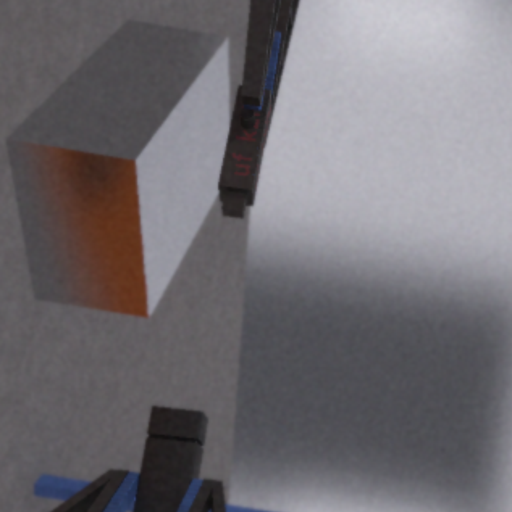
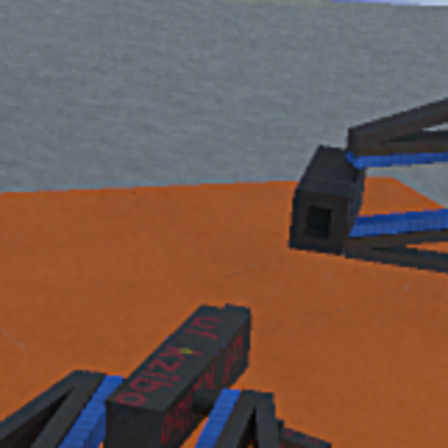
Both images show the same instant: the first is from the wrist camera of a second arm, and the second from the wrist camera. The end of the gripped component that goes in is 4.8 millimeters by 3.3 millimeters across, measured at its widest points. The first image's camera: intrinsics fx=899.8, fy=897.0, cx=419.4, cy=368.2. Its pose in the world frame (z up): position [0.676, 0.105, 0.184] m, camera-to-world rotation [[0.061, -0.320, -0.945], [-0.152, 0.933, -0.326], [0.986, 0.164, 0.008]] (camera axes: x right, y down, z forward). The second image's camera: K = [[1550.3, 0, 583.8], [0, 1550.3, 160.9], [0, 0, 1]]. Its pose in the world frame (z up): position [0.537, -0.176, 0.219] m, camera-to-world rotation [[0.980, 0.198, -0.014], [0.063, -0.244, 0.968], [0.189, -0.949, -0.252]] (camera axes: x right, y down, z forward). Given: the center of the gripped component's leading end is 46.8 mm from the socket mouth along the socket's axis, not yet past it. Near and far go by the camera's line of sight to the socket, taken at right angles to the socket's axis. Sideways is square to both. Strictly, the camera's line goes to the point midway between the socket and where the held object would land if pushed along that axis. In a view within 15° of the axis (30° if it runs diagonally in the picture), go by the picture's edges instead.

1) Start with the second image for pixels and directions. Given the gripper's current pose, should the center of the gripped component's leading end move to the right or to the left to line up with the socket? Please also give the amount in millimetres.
4.1 mm right
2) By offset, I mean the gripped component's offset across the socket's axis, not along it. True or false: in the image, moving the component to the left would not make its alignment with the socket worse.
False
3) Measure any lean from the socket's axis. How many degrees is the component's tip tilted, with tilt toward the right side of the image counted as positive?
8.0°
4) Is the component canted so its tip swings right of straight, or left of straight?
Right
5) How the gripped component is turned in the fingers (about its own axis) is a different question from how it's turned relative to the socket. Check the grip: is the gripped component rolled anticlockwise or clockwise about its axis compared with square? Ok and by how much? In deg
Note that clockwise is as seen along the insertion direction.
0.0°
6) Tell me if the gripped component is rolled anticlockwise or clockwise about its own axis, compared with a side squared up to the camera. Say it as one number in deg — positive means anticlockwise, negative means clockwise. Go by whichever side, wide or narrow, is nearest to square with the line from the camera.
+34.8
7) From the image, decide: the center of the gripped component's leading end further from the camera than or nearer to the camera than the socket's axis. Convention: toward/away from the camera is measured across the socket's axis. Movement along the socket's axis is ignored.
nearer
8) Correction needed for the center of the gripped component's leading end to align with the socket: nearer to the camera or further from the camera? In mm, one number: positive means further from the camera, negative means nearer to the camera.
+2.1
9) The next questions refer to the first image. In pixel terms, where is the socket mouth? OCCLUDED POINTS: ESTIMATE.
[180, 412]
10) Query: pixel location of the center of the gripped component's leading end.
[232, 213]
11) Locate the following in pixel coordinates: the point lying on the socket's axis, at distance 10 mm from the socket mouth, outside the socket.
[188, 366]
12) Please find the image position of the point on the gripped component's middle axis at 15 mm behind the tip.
[243, 158]
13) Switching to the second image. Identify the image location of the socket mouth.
[318, 222]
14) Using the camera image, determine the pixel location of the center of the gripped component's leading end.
[238, 321]
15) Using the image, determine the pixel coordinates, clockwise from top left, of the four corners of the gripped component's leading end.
[227, 302], [251, 307], [248, 340], [225, 335]
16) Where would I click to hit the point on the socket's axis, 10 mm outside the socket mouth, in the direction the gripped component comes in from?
[307, 245]
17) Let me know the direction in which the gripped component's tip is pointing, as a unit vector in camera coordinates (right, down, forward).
[0.15, -0.29, 0.95]
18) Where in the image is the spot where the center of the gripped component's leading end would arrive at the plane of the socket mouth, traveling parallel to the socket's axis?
[300, 201]
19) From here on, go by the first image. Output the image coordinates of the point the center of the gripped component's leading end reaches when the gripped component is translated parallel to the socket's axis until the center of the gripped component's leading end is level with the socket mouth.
[199, 417]
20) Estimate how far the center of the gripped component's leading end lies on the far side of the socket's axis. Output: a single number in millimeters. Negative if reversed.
+2.5
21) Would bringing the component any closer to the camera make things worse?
No
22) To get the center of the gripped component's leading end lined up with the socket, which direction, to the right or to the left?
left
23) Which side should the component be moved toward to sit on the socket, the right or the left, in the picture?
left
